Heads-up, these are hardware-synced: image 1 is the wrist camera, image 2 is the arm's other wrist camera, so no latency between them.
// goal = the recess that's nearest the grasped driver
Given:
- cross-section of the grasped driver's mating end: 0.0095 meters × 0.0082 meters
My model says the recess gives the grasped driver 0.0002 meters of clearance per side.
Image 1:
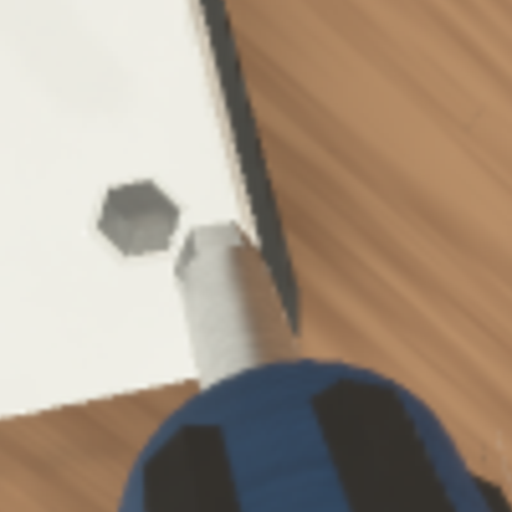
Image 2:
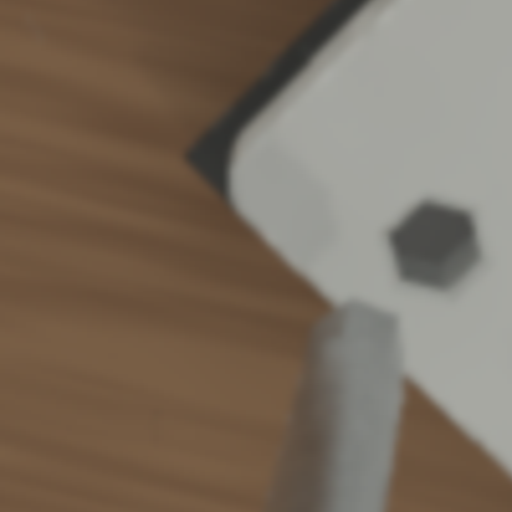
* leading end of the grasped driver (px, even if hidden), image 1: (217, 258)
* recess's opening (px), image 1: (137, 221)
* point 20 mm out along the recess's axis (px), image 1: (118, 283)
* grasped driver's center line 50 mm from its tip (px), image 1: (275, 455)
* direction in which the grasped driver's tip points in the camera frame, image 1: [-0.23, -0.27, 0.94]
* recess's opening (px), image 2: (436, 248)
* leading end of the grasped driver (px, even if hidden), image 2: (359, 341)
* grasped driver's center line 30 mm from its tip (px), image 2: (329, 487)
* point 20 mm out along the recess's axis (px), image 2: (452, 306)
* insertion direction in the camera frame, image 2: [0.06, -0.35, 0.93]
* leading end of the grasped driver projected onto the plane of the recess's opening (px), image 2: (354, 301)
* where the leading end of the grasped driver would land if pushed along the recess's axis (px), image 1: (223, 219)
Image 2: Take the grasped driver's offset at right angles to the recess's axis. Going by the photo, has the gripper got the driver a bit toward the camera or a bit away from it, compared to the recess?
A bit away from the camera, 3.7 mm.
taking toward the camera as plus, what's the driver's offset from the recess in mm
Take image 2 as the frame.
-3.7 mm
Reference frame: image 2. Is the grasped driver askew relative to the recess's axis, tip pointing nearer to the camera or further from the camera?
nearer
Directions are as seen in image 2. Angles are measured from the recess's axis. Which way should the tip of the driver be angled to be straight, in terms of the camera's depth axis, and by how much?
Away from the camera, 4°
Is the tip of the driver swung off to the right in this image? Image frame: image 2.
Yes.
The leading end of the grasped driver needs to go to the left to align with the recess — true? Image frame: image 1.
yes
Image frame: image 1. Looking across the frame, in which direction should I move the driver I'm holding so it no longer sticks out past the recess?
To the left.
